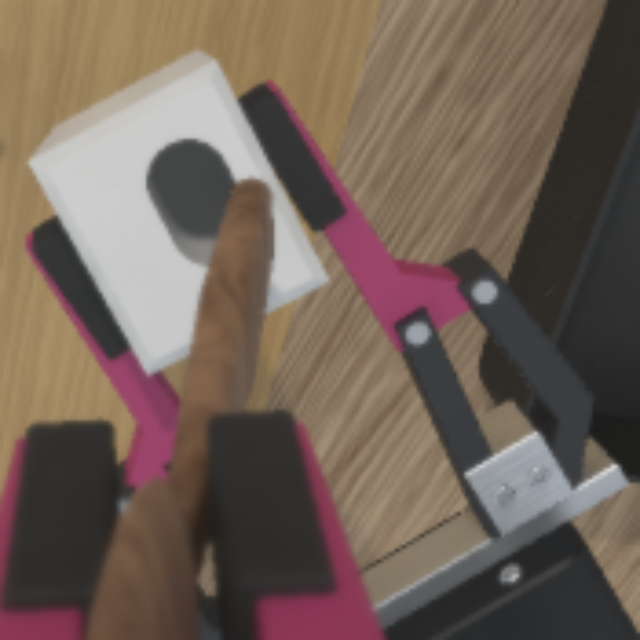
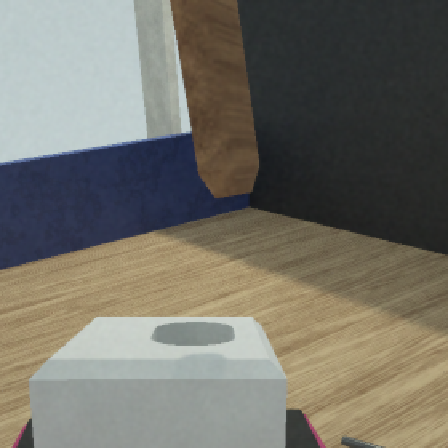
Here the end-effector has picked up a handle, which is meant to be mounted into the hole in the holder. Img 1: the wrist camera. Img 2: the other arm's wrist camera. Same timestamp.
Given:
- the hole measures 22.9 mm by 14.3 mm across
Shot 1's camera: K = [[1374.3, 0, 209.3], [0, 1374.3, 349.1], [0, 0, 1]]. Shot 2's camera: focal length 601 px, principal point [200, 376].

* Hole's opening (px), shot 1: [200, 203]
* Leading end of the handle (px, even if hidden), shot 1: [253, 219]
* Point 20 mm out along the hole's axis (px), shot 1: [205, 220]
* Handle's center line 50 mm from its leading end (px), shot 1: [230, 321]
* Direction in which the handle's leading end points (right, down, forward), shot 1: [0.09, -0.34, 0.94]
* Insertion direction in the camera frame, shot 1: [-0.05, -0.24, 0.97]
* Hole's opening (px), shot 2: [193, 332]
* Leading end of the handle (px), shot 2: [233, 195]
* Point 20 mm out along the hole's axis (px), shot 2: [192, 215]
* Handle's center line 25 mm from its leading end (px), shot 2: [208, 23]
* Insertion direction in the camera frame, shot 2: [0.01, 0.97, 0.25]
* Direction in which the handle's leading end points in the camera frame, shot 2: [0.17, 0.95, 0.28]
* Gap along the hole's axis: 2.30 cm
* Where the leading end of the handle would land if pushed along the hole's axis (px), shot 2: [232, 335]
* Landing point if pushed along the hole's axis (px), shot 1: [243, 200]
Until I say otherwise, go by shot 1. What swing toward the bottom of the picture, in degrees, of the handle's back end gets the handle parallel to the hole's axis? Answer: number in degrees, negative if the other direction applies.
-6
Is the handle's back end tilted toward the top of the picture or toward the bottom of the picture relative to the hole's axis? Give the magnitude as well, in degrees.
Down, 6°
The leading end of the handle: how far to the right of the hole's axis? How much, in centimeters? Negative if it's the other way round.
0.74
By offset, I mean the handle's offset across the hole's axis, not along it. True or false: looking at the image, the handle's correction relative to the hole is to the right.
False
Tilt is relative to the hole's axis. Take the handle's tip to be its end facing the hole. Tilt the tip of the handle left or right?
Left
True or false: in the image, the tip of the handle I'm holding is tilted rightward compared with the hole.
True
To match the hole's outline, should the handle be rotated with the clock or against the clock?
against
